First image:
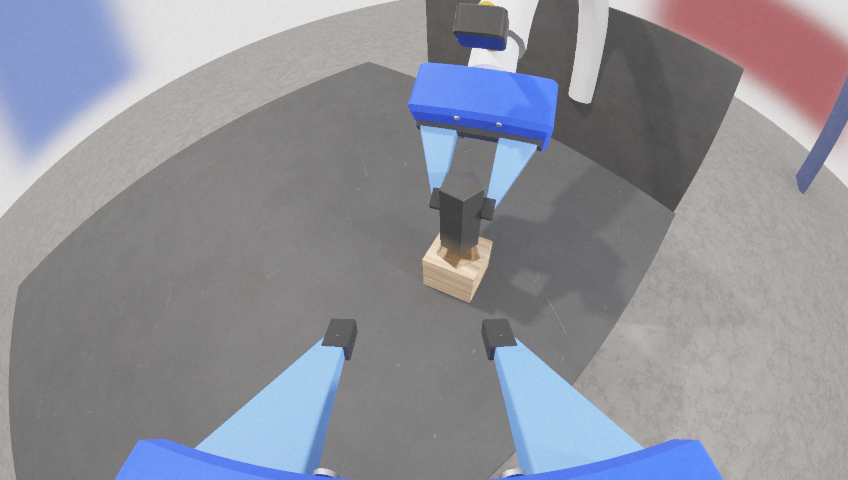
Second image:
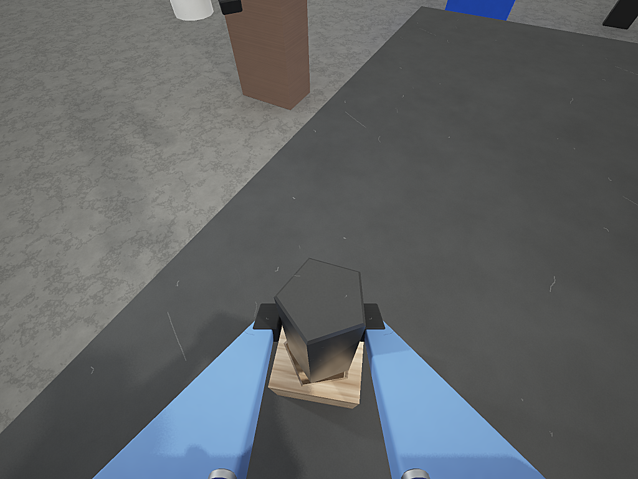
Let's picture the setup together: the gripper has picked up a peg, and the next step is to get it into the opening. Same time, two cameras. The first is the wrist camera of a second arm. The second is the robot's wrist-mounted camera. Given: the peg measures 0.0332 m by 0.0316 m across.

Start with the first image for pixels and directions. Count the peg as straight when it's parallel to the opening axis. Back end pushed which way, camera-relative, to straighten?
Away from the camera.
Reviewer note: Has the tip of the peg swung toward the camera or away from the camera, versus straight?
The tip has swung 2° away from the camera.
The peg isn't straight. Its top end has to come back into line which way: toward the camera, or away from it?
away
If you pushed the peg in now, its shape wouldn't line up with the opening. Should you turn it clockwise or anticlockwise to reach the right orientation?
Turn it clockwise.
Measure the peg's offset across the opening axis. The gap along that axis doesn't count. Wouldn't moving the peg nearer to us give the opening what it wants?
Yes
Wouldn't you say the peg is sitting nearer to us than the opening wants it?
No
